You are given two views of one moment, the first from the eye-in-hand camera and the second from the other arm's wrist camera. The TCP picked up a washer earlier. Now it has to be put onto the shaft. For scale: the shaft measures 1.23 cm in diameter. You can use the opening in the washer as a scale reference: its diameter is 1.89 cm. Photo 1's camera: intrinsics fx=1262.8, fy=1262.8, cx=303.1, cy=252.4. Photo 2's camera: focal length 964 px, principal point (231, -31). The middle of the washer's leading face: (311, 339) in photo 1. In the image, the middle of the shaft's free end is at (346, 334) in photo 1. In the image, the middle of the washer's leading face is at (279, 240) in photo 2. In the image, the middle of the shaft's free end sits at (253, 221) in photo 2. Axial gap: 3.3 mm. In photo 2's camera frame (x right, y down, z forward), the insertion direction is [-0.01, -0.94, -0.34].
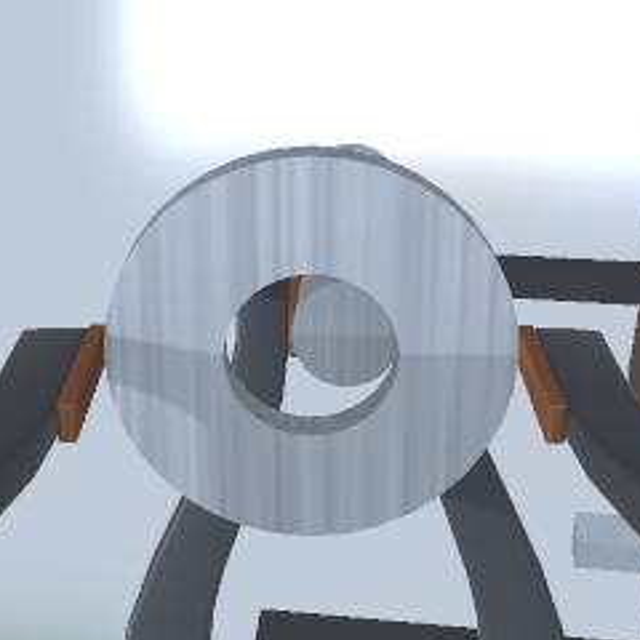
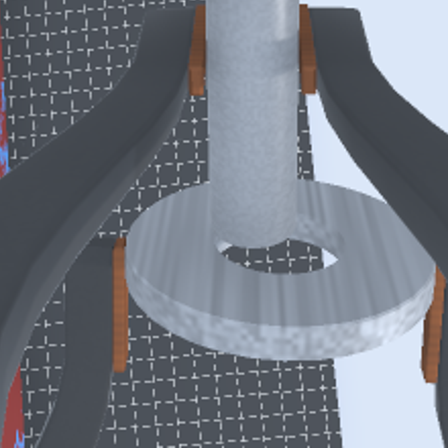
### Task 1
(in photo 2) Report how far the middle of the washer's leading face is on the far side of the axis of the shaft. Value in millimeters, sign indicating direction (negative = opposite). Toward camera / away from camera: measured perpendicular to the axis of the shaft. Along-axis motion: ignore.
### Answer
0.3
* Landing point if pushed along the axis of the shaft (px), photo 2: (279, 220)
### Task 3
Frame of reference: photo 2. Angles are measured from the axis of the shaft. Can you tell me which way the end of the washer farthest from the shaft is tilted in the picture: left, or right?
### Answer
Left
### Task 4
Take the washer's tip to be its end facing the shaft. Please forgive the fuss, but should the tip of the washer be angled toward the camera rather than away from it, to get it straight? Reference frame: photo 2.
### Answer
Yes
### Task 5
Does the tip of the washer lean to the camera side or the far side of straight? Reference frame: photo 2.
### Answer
It leans to the far side, by 8.1°.
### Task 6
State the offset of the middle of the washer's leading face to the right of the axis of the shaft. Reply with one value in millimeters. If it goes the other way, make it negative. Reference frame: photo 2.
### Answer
3.8
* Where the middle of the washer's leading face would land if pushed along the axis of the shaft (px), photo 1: (312, 331)
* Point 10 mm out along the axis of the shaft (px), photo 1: (345, 359)
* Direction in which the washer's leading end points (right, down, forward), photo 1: [0.01, -0.34, 0.94]
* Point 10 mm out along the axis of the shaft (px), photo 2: (253, 279)
